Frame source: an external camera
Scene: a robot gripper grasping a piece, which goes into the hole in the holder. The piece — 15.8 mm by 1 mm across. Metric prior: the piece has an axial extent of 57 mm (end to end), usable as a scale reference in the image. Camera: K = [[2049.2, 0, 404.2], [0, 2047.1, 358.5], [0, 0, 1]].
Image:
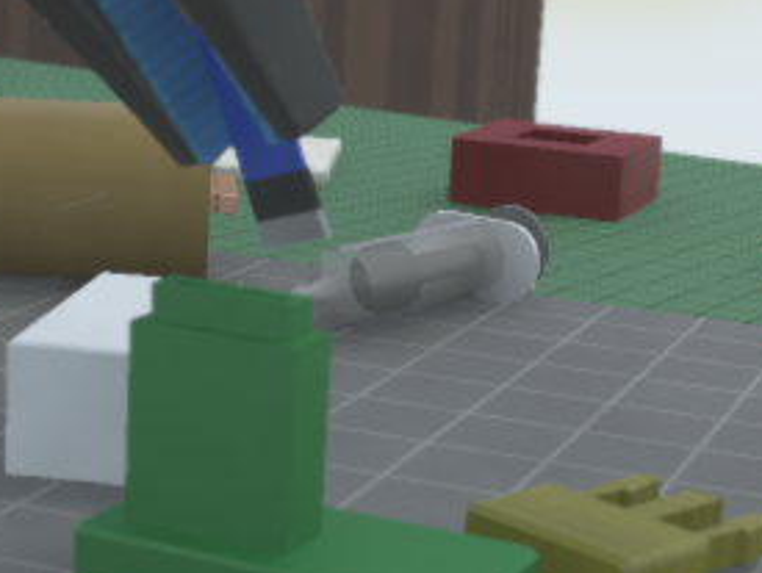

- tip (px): (298, 242)
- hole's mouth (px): (232, 289)
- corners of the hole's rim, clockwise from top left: (171, 281), (179, 278), (294, 296), (286, 299)
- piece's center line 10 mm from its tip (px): (275, 174)
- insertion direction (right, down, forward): [-0.06, 0.97, 0.25]
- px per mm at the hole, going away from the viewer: 1.7
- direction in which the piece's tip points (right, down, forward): [0.30, 0.94, 0.15]
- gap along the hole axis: 2 mm
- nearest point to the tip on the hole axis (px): (232, 270)
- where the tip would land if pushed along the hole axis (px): (297, 260)
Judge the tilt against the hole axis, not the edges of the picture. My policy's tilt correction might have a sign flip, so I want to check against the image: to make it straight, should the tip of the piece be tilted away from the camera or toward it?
The tip should be tilted away from the camera.
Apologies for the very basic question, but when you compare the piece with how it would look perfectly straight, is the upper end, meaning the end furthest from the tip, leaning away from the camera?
Yes
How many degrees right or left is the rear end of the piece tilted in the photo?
21° left.
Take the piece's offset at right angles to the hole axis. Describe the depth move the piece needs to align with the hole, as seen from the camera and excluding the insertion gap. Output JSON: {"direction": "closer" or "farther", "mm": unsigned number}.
{"direction": "closer", "mm": 21}
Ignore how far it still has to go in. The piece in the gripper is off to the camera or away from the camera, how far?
Away from the camera, 21 mm.
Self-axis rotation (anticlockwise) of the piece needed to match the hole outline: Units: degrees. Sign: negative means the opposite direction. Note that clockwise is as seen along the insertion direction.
28
